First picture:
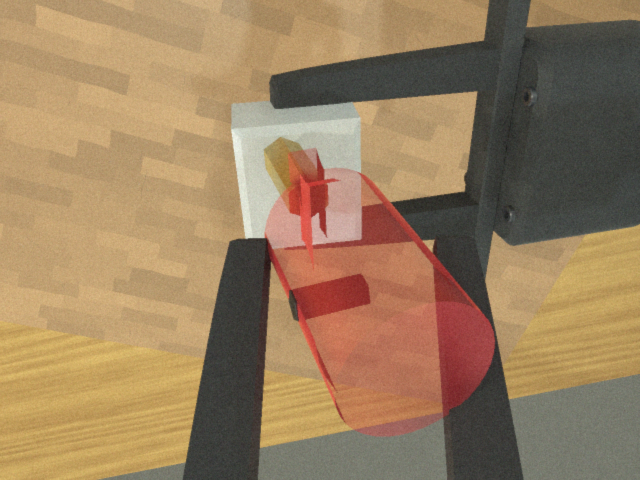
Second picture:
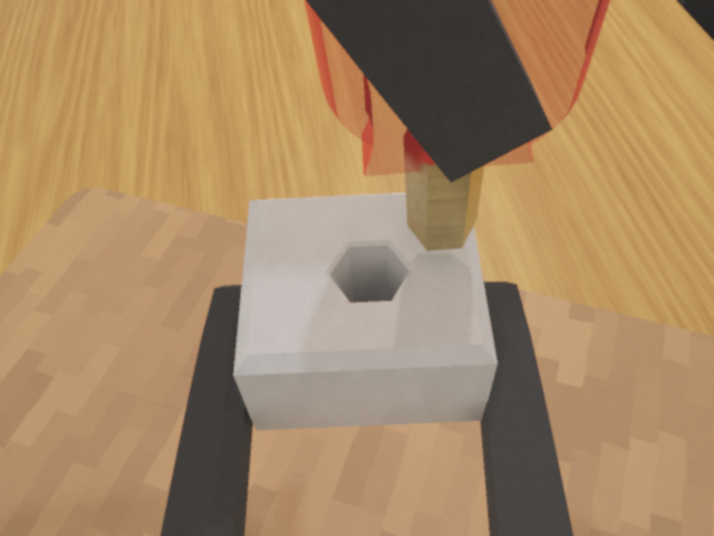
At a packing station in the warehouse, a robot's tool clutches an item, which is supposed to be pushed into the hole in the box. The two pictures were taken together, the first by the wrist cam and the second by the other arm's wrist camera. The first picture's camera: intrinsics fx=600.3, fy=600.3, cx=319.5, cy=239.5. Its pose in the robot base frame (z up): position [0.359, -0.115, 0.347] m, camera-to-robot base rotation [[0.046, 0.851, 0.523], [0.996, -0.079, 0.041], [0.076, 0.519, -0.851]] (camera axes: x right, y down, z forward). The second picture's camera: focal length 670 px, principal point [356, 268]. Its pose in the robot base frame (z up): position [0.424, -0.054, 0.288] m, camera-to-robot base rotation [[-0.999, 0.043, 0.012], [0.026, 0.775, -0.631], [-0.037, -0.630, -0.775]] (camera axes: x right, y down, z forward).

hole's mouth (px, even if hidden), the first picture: [304, 186]
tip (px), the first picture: [281, 154]
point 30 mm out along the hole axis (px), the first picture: [320, 253]
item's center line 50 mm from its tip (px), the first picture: [362, 285]
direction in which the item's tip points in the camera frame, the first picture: [-0.31, -0.53, 0.79]
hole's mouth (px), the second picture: [369, 270]
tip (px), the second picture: [441, 224]
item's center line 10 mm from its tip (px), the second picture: [443, 185]
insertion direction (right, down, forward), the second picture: [0.04, 0.59, 0.80]
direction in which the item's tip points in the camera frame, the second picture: [0.09, 0.43, 0.90]
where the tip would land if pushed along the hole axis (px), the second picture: [440, 238]
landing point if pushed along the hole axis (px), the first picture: [280, 149]

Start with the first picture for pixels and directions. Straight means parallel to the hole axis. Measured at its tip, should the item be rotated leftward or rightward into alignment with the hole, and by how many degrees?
Rightward, 11°

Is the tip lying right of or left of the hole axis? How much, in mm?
left, 3.9 mm

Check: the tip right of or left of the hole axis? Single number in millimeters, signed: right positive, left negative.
-3.9

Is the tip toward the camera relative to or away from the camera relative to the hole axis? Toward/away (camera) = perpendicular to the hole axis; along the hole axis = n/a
toward

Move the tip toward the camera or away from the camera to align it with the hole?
away

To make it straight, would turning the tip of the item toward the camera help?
No

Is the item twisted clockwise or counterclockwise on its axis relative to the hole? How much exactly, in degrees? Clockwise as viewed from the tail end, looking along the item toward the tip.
0 degrees
